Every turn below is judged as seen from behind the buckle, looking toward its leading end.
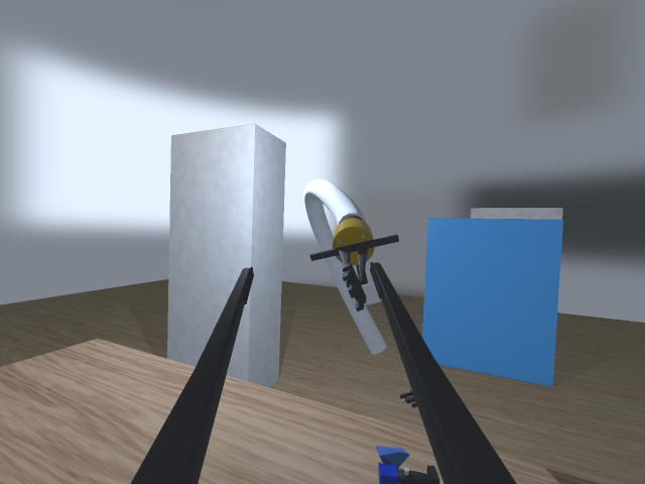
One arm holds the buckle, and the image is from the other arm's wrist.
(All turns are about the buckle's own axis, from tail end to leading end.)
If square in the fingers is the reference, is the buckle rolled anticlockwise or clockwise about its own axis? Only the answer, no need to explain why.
clockwise

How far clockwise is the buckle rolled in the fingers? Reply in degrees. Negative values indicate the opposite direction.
11
